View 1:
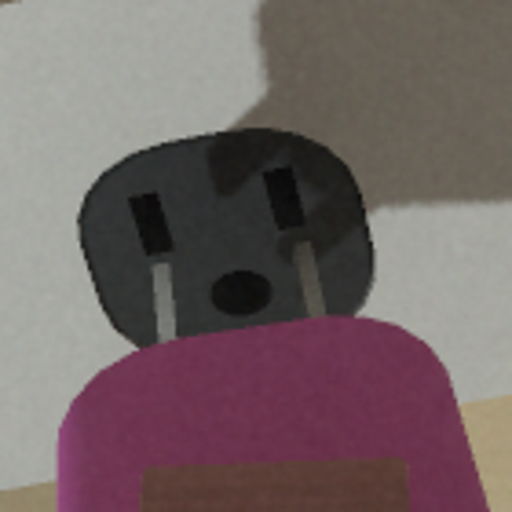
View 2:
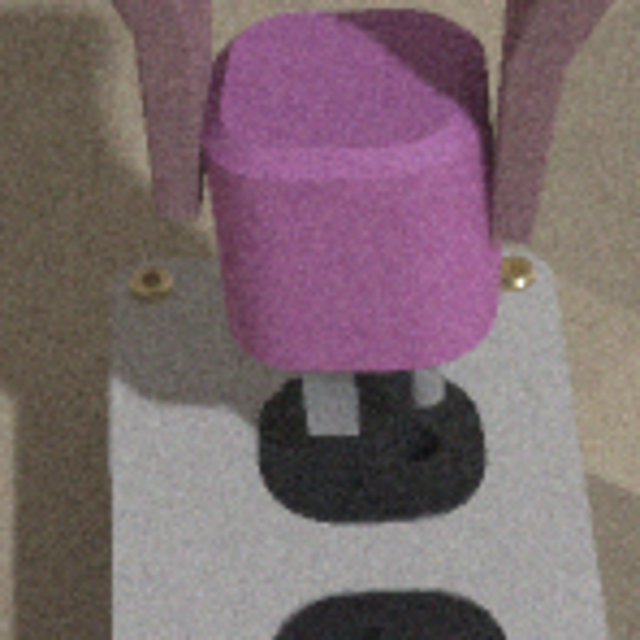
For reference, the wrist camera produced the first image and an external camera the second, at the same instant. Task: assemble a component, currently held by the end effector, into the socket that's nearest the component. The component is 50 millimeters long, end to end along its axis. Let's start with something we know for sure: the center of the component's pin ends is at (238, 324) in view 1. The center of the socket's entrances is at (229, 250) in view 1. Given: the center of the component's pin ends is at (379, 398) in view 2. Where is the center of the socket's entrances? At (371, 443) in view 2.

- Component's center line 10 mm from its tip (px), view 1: (251, 407)
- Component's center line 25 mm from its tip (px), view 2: (361, 245)
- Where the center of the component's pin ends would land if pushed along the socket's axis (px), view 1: (235, 255)
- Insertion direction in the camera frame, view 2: [-0.04, 0.72, 0.70]
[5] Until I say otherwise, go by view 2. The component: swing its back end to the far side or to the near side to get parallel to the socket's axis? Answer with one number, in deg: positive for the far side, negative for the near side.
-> -5
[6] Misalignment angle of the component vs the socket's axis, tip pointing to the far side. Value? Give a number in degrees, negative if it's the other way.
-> -5
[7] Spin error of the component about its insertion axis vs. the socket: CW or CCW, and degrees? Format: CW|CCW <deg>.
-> CW 8
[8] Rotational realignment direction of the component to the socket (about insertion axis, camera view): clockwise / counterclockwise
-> counterclockwise
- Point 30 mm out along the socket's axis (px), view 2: (377, 277)
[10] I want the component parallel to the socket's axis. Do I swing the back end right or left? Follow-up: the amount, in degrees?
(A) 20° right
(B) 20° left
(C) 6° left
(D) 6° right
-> D
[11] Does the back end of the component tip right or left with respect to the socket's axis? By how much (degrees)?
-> Left, 6°
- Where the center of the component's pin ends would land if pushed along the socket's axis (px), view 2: (377, 441)
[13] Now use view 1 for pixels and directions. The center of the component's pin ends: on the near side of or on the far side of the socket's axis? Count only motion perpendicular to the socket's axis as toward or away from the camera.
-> Far side
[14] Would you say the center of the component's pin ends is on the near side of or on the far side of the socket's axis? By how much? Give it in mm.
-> Far side, 1 mm
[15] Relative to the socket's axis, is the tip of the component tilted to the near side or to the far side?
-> Far side
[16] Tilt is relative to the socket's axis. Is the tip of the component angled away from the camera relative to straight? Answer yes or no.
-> yes
